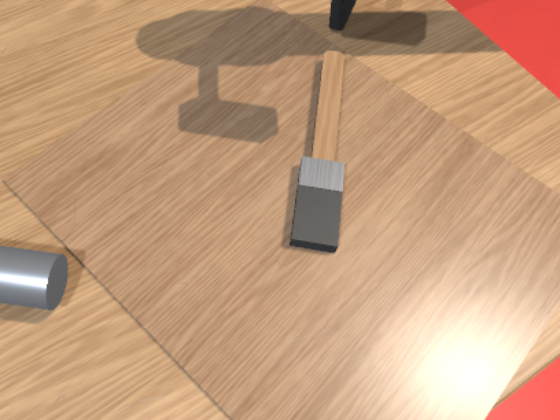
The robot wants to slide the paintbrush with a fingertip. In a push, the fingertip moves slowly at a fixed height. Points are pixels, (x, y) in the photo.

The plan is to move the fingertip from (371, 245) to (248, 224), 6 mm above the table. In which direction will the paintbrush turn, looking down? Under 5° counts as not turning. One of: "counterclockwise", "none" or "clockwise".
clockwise
